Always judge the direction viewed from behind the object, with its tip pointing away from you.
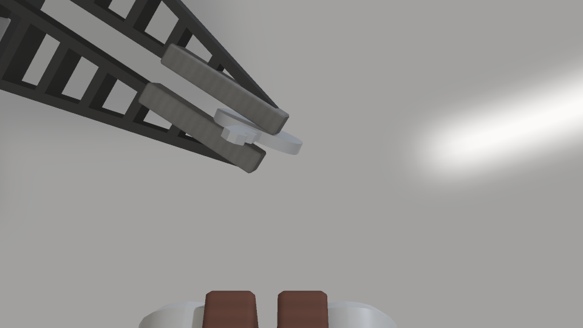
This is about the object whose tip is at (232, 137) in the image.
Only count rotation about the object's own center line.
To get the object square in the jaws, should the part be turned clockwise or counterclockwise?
counterclockwise
